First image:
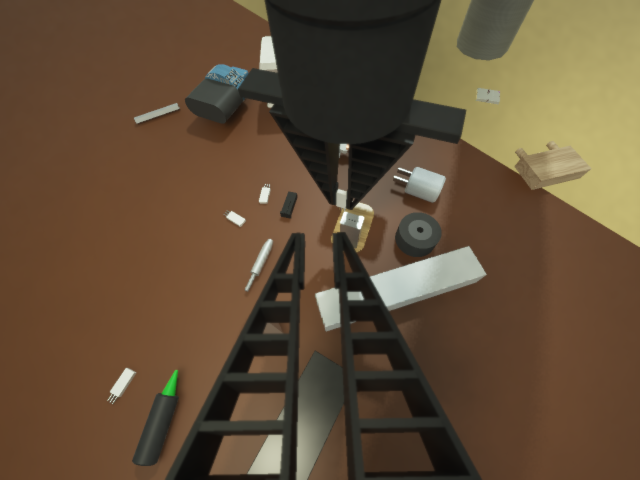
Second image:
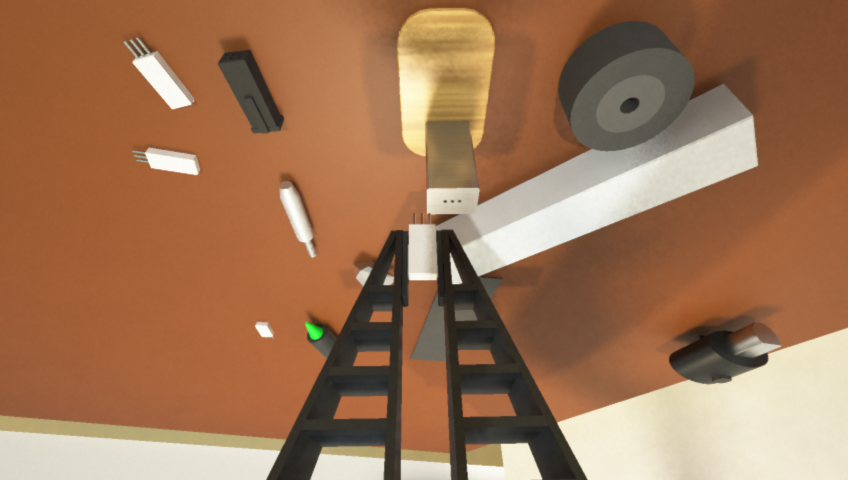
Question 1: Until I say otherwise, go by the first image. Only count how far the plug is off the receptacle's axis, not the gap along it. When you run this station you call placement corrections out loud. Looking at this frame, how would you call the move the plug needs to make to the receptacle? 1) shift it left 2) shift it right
2

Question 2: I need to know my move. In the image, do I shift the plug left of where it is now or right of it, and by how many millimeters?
Right of it, 10.1 mm

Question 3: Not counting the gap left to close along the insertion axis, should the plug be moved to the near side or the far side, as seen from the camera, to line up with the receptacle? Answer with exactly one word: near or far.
near

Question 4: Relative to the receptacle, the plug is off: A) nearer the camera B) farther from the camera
B

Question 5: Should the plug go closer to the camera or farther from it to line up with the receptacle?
Closer
